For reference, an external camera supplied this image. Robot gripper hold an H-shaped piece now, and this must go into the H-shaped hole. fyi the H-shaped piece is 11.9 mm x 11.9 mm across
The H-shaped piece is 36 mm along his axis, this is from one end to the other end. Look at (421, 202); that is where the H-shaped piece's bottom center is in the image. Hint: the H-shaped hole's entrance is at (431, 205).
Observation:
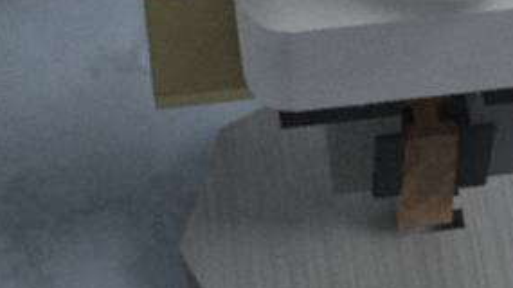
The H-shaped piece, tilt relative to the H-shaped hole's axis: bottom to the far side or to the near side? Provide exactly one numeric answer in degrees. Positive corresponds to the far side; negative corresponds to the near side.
-4

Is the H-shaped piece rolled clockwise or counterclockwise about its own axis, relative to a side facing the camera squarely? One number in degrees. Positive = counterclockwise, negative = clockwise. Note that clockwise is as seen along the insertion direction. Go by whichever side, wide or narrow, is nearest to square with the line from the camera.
11

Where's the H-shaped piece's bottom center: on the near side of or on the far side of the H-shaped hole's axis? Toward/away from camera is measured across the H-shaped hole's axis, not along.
near side

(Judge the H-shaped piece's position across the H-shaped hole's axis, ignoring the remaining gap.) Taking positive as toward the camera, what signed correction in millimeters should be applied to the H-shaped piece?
-2 mm

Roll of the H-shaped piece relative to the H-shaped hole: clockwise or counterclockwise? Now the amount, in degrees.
0°

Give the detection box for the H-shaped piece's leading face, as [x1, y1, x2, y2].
[393, 178, 450, 227]

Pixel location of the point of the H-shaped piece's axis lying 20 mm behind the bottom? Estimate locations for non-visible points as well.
(423, 154)

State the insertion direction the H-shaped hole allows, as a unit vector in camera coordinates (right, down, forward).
[-0.01, 0.45, 0.89]

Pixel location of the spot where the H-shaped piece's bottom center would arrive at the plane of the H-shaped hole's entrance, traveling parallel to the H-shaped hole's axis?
(421, 212)

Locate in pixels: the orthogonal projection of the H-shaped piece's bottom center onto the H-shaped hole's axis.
(431, 196)

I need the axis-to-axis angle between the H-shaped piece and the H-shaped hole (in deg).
4
